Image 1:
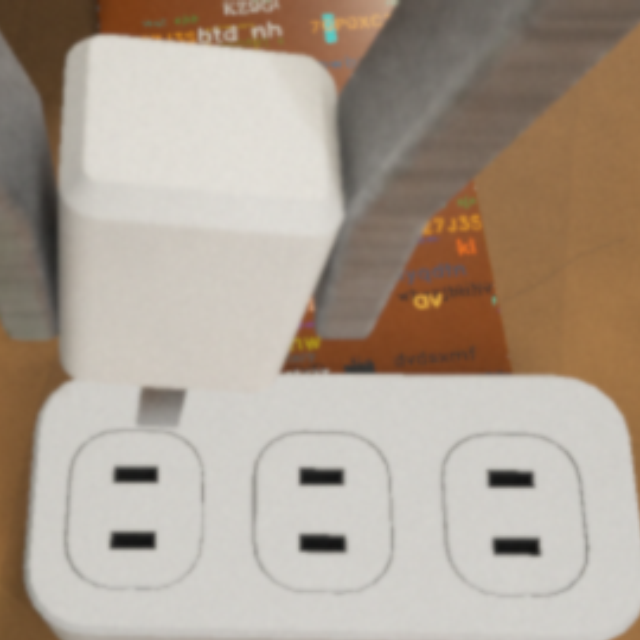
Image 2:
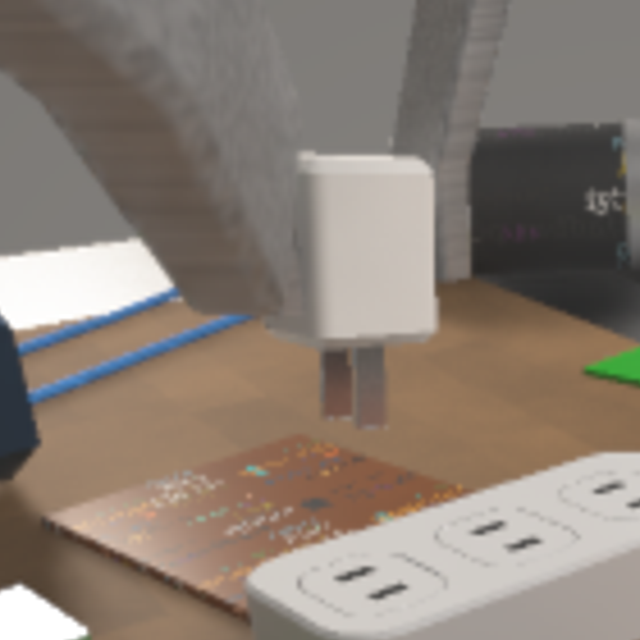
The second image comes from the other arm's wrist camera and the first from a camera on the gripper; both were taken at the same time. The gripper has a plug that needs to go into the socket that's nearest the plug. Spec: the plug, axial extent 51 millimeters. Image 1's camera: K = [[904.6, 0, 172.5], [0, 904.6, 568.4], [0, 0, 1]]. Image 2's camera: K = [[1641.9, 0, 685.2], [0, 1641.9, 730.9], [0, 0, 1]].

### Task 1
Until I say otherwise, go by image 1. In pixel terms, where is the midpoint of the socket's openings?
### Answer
[134, 507]
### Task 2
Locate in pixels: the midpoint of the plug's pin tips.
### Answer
[157, 386]
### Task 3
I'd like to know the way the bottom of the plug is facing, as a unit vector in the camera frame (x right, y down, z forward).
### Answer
[-0.11, 0.34, 0.93]
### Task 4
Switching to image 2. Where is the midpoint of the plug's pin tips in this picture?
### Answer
[354, 423]
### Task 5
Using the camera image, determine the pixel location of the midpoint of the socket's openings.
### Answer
[371, 582]
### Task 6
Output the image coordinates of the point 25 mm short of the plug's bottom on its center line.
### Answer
[349, 295]
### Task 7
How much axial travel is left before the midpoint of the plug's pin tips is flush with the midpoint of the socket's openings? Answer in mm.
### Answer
30.6 mm
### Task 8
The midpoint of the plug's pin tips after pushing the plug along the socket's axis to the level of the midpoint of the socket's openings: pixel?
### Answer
[374, 564]
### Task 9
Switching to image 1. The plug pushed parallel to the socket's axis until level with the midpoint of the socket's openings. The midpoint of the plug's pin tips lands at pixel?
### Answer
[166, 466]
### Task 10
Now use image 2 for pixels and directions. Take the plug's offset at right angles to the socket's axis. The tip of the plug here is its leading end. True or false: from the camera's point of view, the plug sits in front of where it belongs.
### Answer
False
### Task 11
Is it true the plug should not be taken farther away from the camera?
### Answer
Yes
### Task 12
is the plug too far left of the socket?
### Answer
no
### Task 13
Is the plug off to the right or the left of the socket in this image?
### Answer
The right
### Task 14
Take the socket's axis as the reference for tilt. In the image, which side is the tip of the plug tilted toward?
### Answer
Left
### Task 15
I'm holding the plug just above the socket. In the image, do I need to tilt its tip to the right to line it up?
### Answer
Yes
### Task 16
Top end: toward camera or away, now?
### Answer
away
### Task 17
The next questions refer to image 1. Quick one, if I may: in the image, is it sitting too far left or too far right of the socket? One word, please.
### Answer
right
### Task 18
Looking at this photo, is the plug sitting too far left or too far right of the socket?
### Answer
It's sitting too far right.
